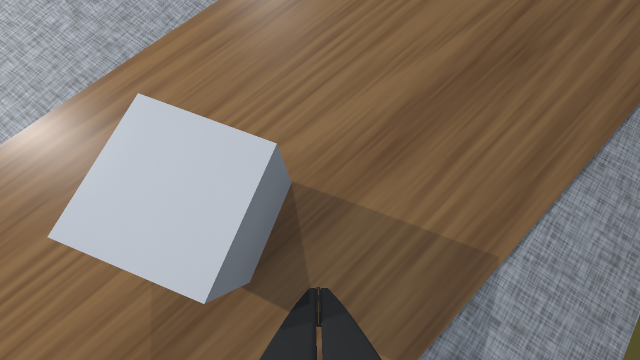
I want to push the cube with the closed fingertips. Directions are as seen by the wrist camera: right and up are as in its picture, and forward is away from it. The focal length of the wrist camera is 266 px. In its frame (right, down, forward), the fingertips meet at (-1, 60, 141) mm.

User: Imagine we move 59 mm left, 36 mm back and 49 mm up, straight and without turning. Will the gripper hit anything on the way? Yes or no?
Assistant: Yes

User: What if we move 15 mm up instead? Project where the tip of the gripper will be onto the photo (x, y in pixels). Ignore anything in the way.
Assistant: (318, 264)
